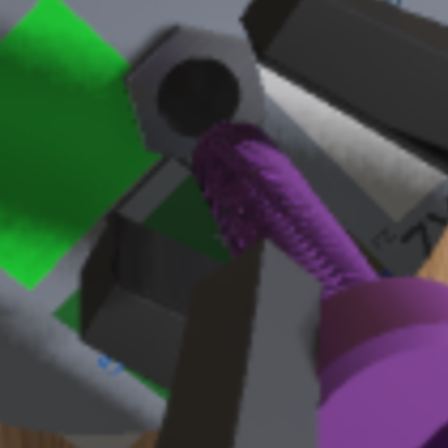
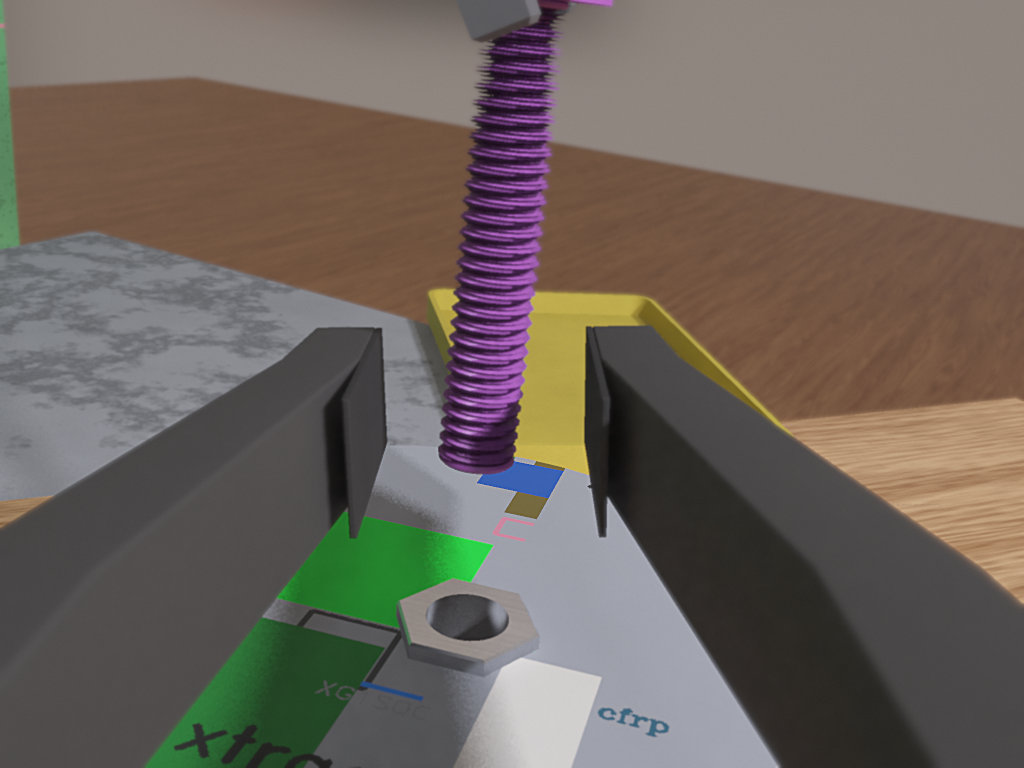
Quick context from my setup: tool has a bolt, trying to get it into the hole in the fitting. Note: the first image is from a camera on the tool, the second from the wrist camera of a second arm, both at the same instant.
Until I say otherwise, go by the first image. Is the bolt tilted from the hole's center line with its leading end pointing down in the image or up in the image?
down
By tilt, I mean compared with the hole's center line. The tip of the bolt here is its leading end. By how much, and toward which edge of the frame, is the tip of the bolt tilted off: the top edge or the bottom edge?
2° toward the bottom edge
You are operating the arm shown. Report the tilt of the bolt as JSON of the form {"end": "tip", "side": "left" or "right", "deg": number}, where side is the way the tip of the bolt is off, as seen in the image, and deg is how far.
{"end": "tip", "side": "right", "deg": 2}
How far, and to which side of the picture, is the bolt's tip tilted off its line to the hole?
2° to the right
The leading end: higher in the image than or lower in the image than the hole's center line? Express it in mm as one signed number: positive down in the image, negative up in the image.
0.8
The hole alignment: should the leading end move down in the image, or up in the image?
up
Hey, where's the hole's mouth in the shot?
[198, 97]
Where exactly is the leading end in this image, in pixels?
[234, 160]
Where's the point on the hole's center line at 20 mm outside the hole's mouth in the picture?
[224, 136]
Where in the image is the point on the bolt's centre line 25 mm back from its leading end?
[273, 224]
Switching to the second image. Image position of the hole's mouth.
[467, 616]
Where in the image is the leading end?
[476, 460]
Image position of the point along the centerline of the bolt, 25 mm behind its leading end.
[493, 300]
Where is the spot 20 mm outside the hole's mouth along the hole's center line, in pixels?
[477, 506]
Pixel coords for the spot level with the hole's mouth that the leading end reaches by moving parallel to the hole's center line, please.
[461, 616]
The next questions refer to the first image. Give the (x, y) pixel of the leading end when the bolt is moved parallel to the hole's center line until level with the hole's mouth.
[196, 102]
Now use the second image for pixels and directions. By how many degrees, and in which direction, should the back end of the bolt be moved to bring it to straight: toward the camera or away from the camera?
3°, toward the camera
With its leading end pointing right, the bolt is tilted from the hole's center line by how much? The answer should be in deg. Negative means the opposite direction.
-1
